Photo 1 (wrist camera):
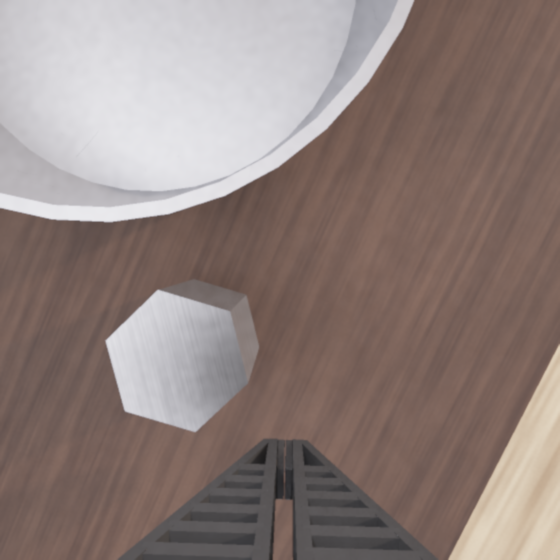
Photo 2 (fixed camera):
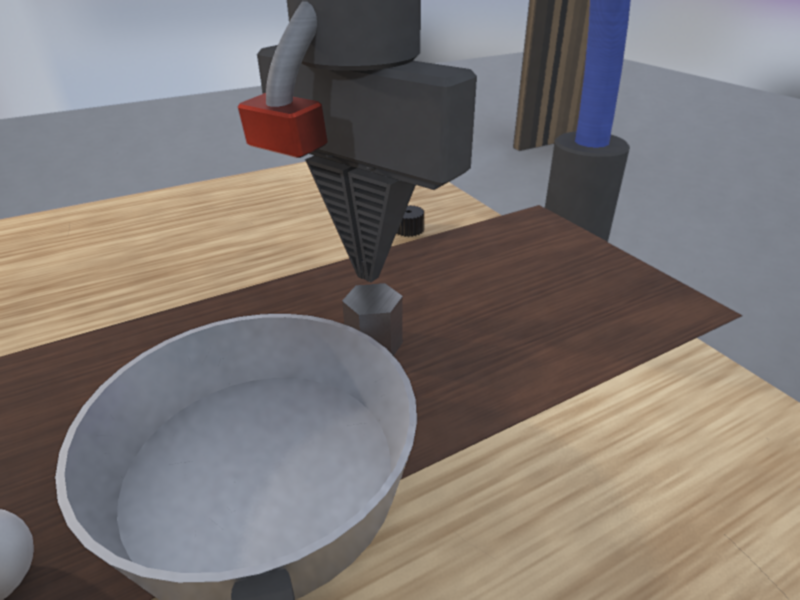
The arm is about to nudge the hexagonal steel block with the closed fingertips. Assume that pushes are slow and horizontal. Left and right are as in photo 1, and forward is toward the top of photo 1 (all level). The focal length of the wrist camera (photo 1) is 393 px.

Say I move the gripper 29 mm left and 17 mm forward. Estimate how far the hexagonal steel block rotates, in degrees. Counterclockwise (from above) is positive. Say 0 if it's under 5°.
-36
